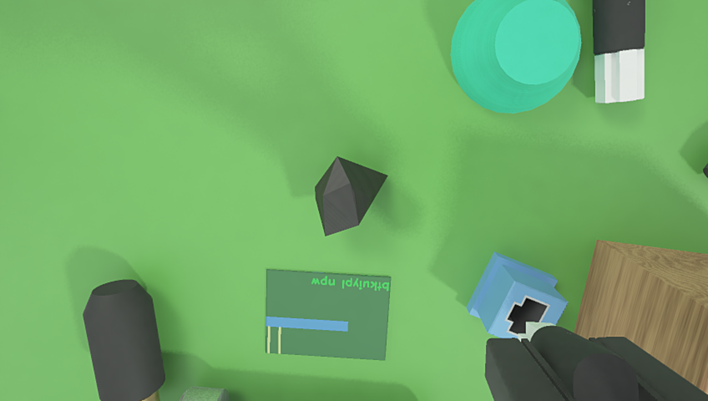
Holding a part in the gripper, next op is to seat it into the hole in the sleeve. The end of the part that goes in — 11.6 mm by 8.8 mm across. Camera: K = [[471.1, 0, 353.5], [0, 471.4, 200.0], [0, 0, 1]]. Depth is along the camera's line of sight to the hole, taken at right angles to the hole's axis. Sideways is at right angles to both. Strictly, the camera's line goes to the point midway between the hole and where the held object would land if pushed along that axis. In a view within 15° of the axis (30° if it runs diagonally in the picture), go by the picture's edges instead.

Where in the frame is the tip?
(538, 343)
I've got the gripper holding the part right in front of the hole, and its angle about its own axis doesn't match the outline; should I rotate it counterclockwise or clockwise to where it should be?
Rotate it 23° clockwise.
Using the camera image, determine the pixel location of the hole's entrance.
(527, 318)
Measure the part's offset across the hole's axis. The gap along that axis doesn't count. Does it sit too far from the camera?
No.
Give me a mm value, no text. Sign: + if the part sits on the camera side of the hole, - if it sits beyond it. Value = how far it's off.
2.8
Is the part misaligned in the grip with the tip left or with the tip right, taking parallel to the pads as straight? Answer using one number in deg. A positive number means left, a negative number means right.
-9
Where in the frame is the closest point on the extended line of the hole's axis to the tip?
(549, 347)
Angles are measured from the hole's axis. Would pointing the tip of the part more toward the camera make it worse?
No
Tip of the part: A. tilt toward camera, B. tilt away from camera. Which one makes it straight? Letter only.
A
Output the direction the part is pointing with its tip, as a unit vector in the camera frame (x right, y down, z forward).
[0.14, 0.12, 0.98]
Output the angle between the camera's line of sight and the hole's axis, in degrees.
31°
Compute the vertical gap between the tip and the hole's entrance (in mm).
18.0 mm
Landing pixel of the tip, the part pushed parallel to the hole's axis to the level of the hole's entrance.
(518, 314)
